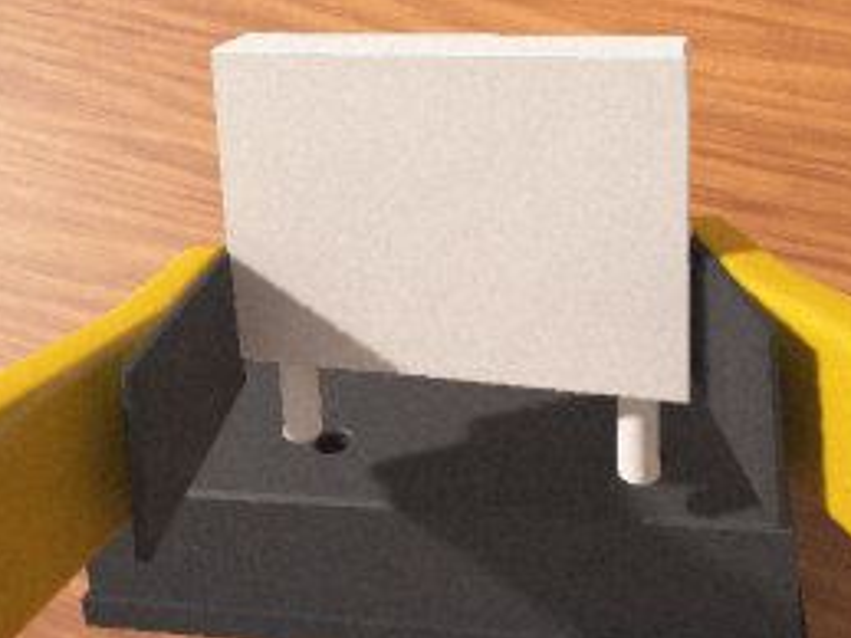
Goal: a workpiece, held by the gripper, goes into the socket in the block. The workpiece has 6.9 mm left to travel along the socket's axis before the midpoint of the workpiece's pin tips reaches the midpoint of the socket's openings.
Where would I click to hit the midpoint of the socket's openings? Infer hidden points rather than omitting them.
(484, 447)
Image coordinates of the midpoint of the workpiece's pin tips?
(463, 454)
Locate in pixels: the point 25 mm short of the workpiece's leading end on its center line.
(455, 274)
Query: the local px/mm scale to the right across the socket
7.0
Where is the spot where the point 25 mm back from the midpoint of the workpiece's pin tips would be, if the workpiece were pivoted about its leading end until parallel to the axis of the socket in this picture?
(442, 281)
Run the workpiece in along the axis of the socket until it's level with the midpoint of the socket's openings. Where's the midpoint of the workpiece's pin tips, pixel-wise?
(469, 500)
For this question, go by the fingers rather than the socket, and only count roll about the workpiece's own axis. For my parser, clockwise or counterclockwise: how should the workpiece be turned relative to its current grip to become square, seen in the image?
counterclockwise
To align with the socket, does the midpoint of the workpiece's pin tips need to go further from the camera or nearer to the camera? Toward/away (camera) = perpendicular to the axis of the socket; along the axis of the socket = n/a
Further
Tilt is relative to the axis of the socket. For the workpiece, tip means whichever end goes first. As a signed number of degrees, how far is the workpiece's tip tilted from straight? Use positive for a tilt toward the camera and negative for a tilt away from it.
+3°
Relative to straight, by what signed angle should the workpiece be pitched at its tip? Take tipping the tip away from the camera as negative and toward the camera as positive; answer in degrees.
-3°
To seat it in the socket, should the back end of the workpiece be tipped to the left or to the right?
left
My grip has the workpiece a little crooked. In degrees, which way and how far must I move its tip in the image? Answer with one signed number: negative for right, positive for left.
-4°
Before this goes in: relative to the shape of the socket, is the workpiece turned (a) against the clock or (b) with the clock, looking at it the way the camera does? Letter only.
b
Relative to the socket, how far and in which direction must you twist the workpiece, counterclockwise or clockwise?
Twist it 3° counterclockwise.
